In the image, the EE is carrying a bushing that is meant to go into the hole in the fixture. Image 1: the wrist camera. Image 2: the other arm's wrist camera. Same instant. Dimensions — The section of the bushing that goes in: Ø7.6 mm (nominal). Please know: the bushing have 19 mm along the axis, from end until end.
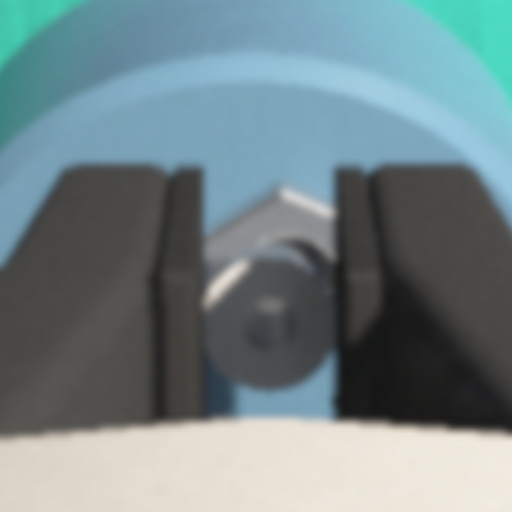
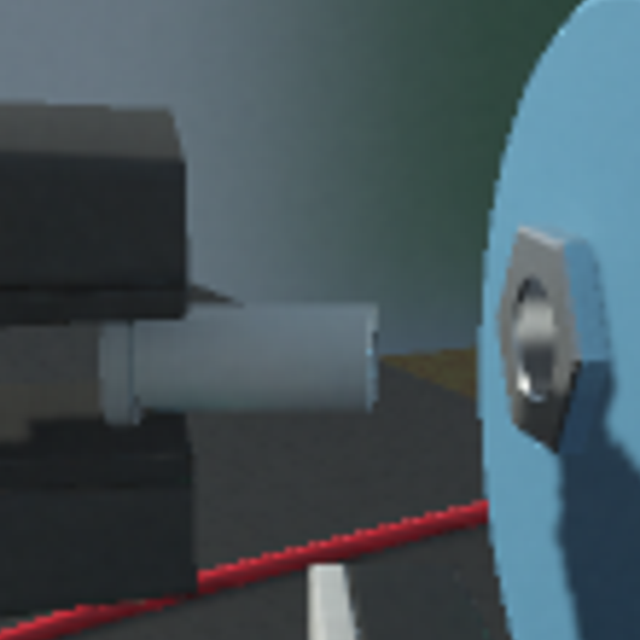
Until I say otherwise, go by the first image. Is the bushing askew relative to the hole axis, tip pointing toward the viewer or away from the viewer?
away

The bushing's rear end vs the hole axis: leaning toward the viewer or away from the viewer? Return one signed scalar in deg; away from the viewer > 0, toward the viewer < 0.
-21

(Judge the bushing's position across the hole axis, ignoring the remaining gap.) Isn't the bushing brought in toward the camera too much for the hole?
Yes

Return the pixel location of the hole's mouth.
(288, 279)

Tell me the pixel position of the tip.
(269, 288)

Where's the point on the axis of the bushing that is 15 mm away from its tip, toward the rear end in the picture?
(269, 316)

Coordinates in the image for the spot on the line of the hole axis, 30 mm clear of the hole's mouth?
(304, 467)

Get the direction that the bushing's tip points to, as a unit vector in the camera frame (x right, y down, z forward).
[0.00, -0.18, 0.98]

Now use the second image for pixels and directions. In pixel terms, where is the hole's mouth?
(533, 339)

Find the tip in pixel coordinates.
(372, 358)

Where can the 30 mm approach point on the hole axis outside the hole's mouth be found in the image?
(127, 364)

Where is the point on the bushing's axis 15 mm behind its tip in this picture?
(169, 356)

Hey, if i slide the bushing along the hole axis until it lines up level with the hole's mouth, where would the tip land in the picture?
(509, 349)

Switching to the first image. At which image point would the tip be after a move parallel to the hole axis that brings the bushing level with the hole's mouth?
(265, 229)

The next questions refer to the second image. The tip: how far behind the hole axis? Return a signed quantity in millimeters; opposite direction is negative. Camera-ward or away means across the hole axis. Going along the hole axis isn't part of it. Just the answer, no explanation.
5.4

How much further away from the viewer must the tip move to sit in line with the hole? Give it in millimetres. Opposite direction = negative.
-5.4
